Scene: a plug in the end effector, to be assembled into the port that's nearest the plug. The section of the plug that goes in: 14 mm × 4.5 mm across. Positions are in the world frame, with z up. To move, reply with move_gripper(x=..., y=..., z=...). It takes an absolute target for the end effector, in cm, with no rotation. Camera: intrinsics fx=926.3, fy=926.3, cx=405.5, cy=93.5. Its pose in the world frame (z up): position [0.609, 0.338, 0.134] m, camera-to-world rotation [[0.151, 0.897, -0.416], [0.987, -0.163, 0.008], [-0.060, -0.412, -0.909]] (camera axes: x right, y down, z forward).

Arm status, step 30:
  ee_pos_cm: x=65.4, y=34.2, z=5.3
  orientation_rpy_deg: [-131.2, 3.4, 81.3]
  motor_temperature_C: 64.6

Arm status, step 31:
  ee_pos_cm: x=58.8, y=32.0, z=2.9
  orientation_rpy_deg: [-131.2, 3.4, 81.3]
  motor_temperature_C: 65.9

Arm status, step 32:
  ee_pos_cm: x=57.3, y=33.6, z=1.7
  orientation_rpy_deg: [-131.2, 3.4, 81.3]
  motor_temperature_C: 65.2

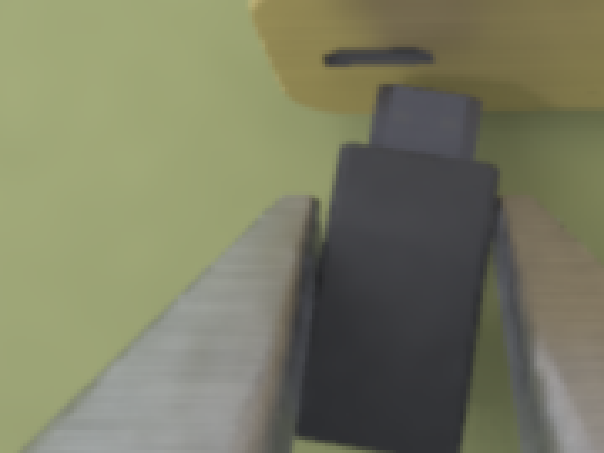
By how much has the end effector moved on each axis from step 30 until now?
x=-8.1, y=-0.6, z=-3.6

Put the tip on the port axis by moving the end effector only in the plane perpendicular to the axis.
move_gripper(x=57.2, y=32.9, z=2.1)

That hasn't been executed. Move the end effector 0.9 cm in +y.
move_gripper(x=57.3, y=34.5, z=1.7)
